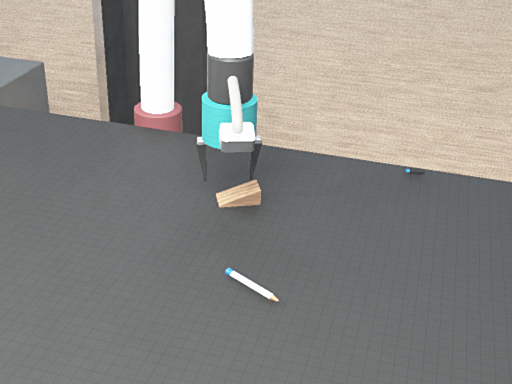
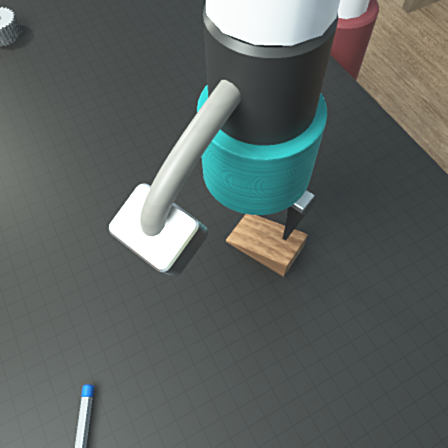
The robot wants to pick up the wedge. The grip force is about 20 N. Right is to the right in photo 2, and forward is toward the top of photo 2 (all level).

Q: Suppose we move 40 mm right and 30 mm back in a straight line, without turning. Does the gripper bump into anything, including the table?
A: No
